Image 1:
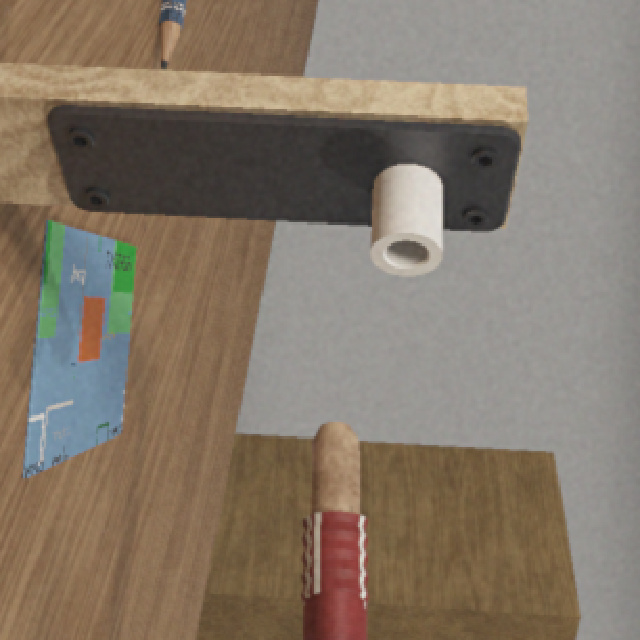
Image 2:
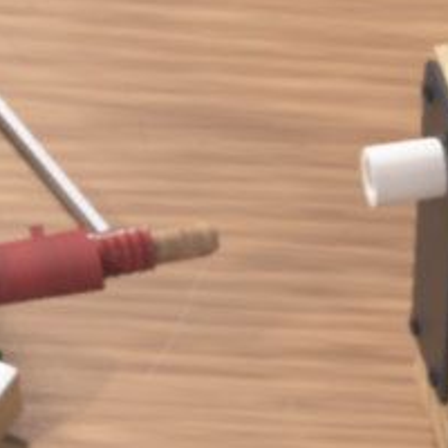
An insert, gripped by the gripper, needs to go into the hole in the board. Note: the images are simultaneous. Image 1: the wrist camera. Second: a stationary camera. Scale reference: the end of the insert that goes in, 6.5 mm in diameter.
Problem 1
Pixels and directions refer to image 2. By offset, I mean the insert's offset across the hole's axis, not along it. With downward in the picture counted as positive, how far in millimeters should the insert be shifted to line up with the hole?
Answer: -7.1 mm
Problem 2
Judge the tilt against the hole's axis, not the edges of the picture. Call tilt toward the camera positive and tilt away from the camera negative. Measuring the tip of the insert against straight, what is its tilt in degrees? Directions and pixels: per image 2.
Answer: -6°
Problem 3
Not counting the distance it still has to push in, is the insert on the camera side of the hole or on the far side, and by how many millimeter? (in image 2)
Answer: On the far side, 6.1 mm.
